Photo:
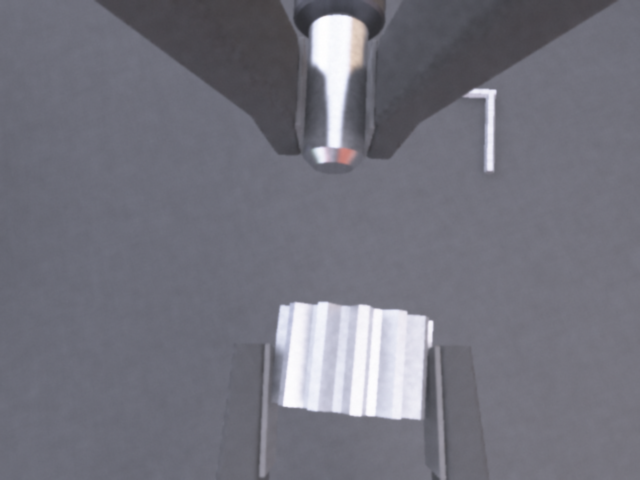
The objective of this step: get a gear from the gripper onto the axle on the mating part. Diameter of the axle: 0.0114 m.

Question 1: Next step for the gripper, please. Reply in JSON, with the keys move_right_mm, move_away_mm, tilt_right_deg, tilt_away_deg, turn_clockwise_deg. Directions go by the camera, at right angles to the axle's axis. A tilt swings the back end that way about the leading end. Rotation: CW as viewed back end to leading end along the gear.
{"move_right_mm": -5.2, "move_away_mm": -7.1, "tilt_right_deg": 3, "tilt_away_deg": 5, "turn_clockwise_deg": 0}
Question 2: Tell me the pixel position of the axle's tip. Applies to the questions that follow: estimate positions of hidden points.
(333,168)
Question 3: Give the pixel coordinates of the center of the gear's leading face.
(355,314)
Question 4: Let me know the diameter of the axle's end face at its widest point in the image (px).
40 px
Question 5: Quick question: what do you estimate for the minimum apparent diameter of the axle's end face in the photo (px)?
12 px
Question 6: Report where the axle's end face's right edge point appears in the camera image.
(353,168)
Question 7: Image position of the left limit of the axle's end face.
(313,167)
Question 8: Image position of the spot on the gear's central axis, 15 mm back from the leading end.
(348,397)
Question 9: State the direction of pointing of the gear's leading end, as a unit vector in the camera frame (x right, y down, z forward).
[0.10, -0.96, 0.26]
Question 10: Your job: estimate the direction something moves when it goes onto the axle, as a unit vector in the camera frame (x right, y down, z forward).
[0.04, -0.98, 0.17]
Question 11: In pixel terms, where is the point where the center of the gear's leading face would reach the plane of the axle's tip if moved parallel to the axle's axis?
(359,180)
